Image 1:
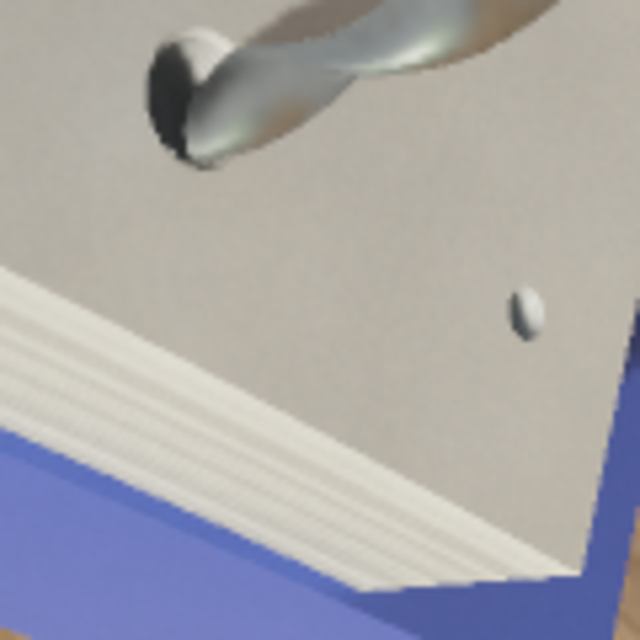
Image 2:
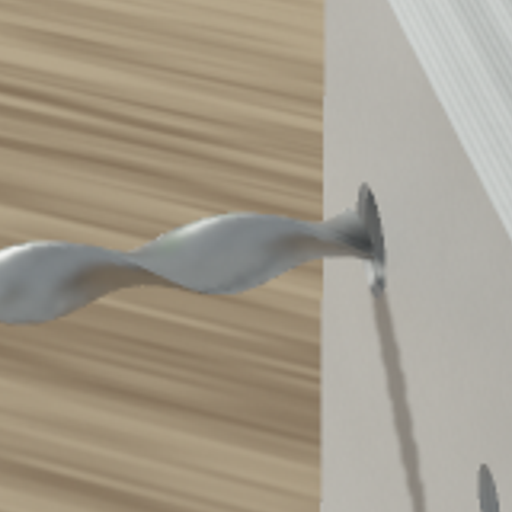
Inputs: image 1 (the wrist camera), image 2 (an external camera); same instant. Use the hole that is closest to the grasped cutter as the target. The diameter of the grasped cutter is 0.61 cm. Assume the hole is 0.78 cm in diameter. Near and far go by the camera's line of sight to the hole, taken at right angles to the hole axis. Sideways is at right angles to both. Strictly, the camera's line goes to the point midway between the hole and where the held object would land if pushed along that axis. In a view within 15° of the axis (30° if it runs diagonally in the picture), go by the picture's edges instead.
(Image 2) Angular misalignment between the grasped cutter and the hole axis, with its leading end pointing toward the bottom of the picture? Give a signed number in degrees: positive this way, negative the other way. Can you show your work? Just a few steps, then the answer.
Leading end at x=360, y=234
20 mm back along its center line: x=110, y=271
If it were straight, that would be at x=103, y=265
The difference has a component of 6.6 px toward the bottom of the picture
At about 13.37 px/mm, that's 6.6 / 13.37 = 0.5 mm
Its back end leans asin(0.5 / 20) = 1° that way, so its leading end points toward the top of the picture
Answer: -1
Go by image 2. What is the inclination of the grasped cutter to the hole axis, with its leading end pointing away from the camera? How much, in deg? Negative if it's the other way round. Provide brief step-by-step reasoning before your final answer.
If it were straight, the grasped cutter would be seen about 78° from end-on
It's seen about 71° from end-on
Its back end leans 78 - 71 = 7° nearer to the camera, so its leading end points further from the camera
Answer: 7
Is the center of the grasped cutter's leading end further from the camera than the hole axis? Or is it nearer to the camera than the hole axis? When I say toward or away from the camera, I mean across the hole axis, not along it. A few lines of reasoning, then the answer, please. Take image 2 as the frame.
Image 2: leading end at x=360, y=234, hole at x=371, y=241
Image 1: leading end at x=204, y=119, hole at x=202, y=98
Let g be the gap along the axis, d the offset away from image 2's camera, and s the offset downward in image 2
s ≈ -0.6 mm
In image 2 it looks 0.8 mm out along the axis: 0.98 g + 0.21 d = 0.8
In image 1 it looks 1.3 mm across the axis (down is positive): 0.99 d + 0.1 s = 1.3
Solving: g = 0.5 mm, d = 1.4 mm
Answer: further
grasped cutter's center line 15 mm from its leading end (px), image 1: x=393, y=31
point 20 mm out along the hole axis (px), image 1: x=463, y=23
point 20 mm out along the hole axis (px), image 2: x=113, y=272
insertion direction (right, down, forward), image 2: [0.98, -0.10, 0.16]
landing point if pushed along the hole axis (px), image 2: x=366, y=233
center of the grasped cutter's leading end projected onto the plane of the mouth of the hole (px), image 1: x=198, y=121
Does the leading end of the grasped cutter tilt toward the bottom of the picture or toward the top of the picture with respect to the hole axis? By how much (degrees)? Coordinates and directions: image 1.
down, 7°
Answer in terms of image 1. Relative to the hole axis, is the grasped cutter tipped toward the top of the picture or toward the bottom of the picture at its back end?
up
